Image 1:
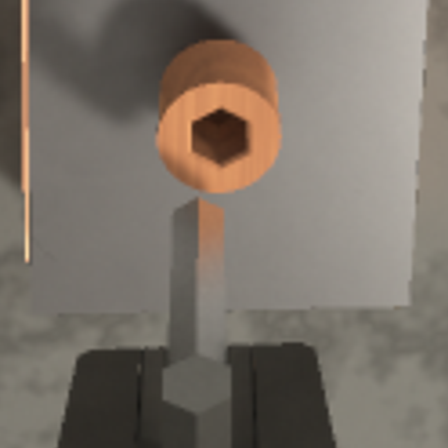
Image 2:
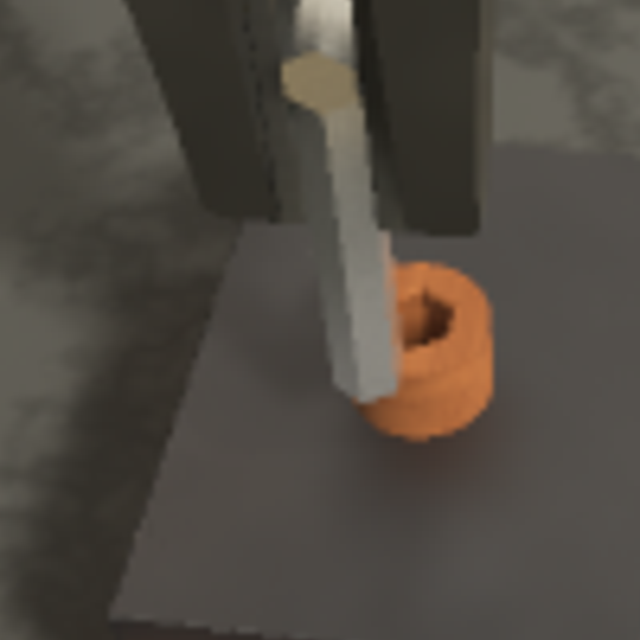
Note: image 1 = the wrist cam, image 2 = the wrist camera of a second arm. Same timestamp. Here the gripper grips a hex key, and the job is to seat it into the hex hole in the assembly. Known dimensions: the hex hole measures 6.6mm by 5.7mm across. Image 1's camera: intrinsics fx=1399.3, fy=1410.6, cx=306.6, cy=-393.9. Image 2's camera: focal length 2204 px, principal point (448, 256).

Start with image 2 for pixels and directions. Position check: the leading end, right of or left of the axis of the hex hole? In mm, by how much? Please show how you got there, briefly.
Leading end at (369, 377), hex hole at (414, 317)
Gap along the axis ≈ 1.6 mm
Pushed straight in, it lands at (371, 390)
Its miss has a component of 51.5 px left
Scale that way ≈ 12.21 px/mm
Offset = 51.5 / 12.21 = 4.2 mm
Answer: left, 4.2 mm
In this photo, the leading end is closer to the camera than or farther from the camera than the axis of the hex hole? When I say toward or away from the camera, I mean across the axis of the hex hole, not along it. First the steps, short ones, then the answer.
Image 2: leading end at (369, 377), hex hole at (414, 317)
Image 1: leading end at (198, 220), hex hole at (219, 138)
Let g be the gap along the axis, d the offset away from image 2's camera, and s the offset to the right in image 2
s ≈ -4.2 mm
In image 2 it looks -4.4 mm out along the axis: 0.67 g + 0.74 d + 0.01 s = -4.4
In image 1 it looks 7.6 mm out along the axis: 0.56 g - 0.8 d - 0.2 s = 7.6
Solving: g = 1.6 mm, d = -7.3 mm
Answer: closer
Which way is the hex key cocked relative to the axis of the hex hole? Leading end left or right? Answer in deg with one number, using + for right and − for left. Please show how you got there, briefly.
Leading end at (369, 377)
30 mm back along its center line: (334, 101)
If it were straight, that would be at (334, 101)
The difference has a component of 0.0 px left
At about 14.21 px/mm, that's 0.0 / 14.21 = 0.0 mm
Its tail end leans asin(0.0 / 30) = 0° that way
Answer: 0
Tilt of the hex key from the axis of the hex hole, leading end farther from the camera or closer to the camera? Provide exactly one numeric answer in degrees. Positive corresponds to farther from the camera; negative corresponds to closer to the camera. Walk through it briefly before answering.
Leading end at (369, 377)
30 mm back along its center line: (334, 101)
If it were straight, that would be at (334, 101)
The difference has a component of 0.0 px farther from the camera
At about 9.51 px/mm, that's 0.0 / 9.51 = 0.0 mm
Its tail end leans asin(0.0 / 30) = 0° that way
Answer: 0
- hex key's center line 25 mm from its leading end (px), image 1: (196, 418)
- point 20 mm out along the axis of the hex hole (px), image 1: (221, 277)
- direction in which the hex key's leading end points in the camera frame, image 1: [-0.07, -0.24, 0.97]
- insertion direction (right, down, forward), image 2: [0.06, 0.69, 0.72]
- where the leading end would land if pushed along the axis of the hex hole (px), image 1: (198, 210)
